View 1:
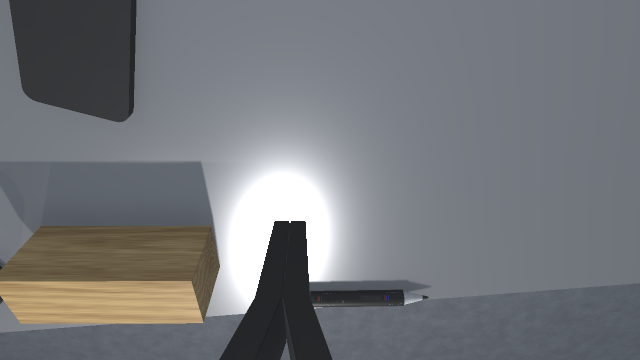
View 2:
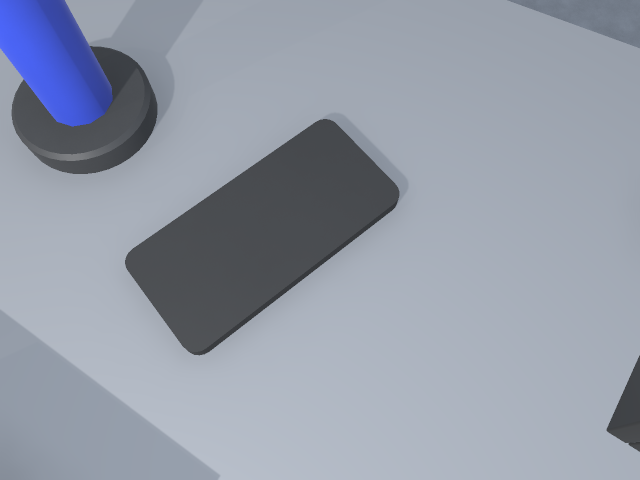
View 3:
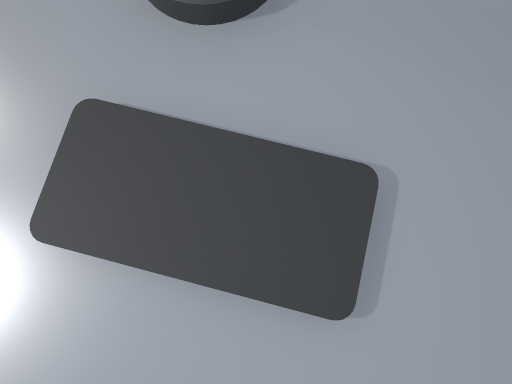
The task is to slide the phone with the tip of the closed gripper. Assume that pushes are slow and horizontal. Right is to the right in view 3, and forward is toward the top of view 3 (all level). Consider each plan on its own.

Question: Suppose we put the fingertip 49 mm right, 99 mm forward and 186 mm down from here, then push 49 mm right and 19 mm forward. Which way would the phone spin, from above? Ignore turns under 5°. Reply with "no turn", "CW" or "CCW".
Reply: CCW

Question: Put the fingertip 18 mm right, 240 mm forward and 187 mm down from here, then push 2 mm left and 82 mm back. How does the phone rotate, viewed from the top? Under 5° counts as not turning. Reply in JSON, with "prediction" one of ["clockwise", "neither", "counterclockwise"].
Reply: {"prediction": "counterclockwise"}

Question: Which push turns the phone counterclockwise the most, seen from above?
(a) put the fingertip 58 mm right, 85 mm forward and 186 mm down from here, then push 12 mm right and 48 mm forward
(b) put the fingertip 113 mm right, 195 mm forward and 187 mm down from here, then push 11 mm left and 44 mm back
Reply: (a)

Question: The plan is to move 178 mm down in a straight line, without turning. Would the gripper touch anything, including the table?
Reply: No

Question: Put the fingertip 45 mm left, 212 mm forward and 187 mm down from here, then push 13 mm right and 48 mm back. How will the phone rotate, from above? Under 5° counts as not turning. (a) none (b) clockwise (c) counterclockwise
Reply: c

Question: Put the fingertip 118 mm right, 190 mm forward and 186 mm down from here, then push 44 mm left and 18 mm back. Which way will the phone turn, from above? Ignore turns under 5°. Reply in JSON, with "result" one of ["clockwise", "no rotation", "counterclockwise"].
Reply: {"result": "clockwise"}

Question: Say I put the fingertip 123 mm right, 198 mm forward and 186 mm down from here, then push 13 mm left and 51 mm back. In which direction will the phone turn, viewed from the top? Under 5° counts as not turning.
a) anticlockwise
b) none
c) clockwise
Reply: c

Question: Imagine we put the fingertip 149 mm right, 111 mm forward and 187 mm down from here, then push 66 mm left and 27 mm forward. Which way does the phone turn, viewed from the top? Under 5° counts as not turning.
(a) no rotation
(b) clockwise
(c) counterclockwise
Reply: a

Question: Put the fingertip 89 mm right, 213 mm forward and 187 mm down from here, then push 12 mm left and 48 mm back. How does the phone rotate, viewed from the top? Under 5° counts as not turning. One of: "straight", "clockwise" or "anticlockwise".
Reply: clockwise

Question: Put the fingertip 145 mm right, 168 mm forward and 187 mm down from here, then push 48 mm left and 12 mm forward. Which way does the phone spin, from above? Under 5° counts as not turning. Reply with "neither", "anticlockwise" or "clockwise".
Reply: anticlockwise

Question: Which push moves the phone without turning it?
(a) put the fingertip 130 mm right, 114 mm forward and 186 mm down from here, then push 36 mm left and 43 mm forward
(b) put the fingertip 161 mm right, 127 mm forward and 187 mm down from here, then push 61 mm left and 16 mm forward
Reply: (b)
